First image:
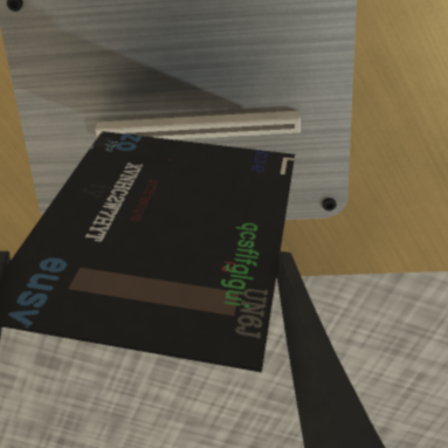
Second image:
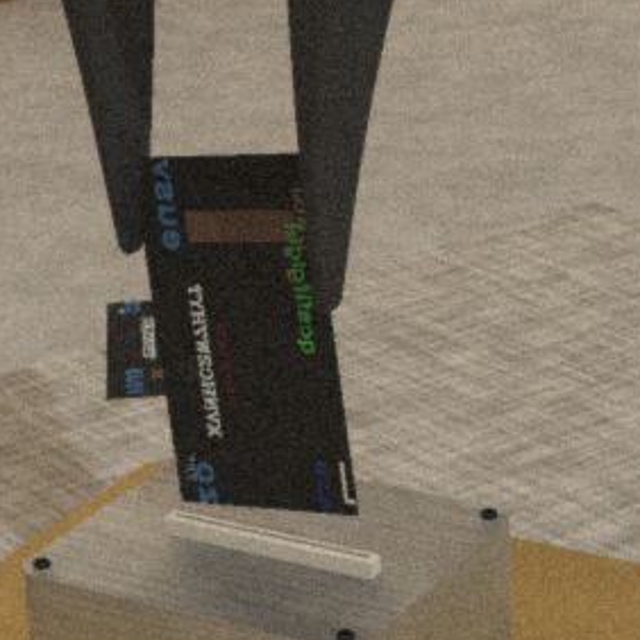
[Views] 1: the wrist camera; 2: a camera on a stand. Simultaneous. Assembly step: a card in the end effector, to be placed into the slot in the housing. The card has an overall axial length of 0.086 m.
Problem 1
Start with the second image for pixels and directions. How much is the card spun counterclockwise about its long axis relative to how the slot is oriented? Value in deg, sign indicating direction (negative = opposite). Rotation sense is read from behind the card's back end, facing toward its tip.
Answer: -6.2
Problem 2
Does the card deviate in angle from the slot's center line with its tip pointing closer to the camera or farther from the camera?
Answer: closer
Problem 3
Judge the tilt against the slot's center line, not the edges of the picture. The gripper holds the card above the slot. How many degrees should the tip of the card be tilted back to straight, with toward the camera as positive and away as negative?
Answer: -9.8°
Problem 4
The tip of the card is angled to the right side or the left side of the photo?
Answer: It is angled to the right side.
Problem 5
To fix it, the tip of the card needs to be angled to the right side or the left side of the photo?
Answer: It needs to be angled to the left side.
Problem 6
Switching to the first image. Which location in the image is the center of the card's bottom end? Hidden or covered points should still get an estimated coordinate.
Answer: [196, 143]
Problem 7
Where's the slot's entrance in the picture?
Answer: [196, 131]
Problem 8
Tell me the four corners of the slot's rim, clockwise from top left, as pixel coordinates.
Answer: [103, 134], [292, 123], [292, 128], [104, 139]
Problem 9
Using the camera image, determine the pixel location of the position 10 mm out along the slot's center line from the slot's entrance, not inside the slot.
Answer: [196, 149]
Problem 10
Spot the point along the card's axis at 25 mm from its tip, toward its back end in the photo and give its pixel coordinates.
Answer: [178, 185]
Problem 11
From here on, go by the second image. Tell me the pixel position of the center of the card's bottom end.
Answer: [267, 508]
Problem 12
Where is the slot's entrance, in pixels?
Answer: [269, 535]
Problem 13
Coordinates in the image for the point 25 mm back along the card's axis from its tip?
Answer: [253, 407]
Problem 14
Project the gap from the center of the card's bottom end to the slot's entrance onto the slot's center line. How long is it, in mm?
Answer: 7 mm
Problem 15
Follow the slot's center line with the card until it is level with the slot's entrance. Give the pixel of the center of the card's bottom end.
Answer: [269, 534]
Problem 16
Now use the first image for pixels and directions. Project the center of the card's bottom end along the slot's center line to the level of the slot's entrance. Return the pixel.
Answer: [196, 131]
